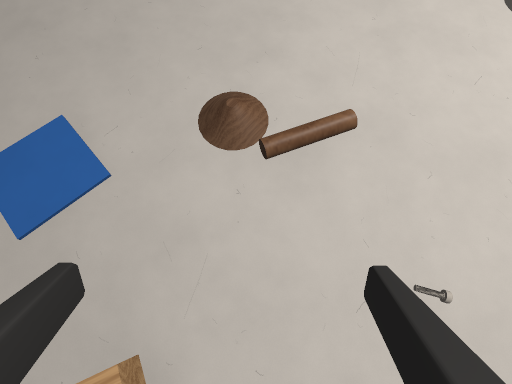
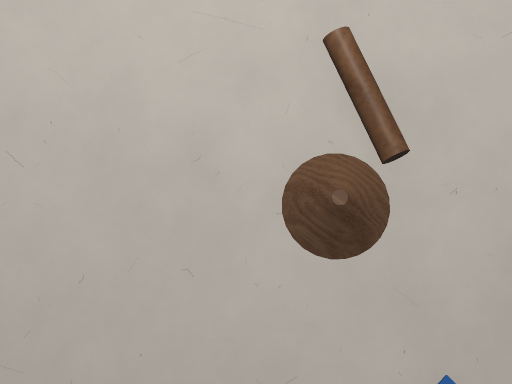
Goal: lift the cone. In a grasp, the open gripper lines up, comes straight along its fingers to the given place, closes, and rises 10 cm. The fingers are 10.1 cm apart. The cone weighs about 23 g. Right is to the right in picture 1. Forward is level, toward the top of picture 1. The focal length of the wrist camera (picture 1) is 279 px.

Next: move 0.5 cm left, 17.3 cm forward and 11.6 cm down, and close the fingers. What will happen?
It slips out of the fingers as they lift.

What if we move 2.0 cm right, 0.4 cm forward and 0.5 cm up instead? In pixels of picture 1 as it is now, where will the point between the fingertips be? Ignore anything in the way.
[280, 267]

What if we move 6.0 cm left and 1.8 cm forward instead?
[65, 230]

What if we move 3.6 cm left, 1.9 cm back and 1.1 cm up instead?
[94, 345]

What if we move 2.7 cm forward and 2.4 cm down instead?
[231, 223]

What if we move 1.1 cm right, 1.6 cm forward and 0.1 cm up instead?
[256, 234]

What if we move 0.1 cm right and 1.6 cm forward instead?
[229, 235]

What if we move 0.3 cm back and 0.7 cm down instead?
[225, 289]

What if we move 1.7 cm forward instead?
[226, 233]
